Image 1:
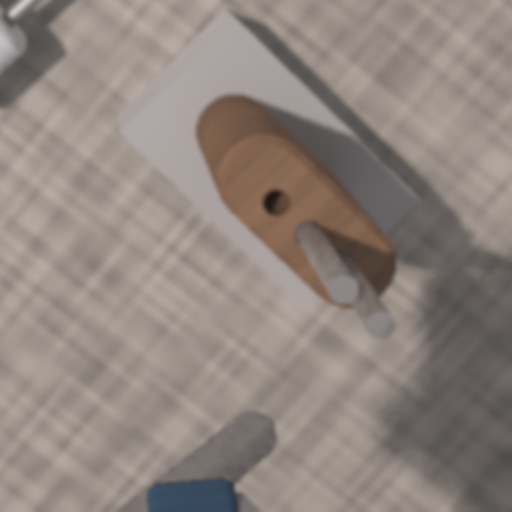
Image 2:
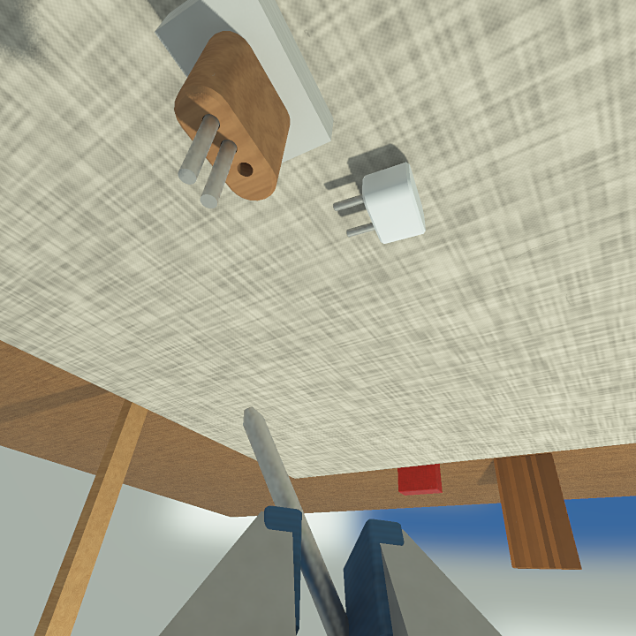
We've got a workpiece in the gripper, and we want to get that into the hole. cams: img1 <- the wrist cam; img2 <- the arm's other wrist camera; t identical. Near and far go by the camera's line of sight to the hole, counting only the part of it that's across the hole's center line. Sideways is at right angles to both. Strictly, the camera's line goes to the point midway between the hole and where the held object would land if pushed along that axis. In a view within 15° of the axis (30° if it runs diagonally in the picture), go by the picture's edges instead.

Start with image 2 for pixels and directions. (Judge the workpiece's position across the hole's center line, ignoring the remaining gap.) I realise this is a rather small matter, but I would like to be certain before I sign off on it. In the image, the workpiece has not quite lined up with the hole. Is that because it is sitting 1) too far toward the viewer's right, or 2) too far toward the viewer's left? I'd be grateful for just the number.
1
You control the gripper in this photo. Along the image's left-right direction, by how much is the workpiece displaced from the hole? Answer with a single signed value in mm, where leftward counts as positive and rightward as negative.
-17 mm
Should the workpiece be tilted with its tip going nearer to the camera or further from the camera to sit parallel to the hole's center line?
Further
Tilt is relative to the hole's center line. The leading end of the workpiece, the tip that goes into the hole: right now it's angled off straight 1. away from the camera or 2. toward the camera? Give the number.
2
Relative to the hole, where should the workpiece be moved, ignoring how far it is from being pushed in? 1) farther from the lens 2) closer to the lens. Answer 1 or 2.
2
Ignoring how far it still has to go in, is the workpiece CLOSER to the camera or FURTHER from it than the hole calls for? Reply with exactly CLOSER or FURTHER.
FURTHER
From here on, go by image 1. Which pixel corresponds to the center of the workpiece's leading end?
(266, 424)
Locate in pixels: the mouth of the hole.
(276, 202)
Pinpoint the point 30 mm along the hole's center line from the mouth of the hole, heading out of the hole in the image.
(309, 258)
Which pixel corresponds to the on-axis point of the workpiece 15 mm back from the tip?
(206, 474)
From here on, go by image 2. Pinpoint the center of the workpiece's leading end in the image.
(248, 408)
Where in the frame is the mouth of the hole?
(245, 169)
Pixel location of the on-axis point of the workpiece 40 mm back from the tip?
(321, 588)
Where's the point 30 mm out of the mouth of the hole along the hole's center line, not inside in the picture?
(226, 228)
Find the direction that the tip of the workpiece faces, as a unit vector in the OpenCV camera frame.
[-0.43, -0.86, 0.29]
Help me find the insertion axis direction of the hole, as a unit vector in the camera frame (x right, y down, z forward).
[0.08, -0.80, 0.59]
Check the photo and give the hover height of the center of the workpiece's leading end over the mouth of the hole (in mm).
84 mm
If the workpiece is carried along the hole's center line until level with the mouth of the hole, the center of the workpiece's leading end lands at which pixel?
(290, 186)
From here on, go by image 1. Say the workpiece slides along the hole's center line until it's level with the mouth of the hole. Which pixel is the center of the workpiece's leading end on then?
(193, 197)
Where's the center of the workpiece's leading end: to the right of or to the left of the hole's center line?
Left
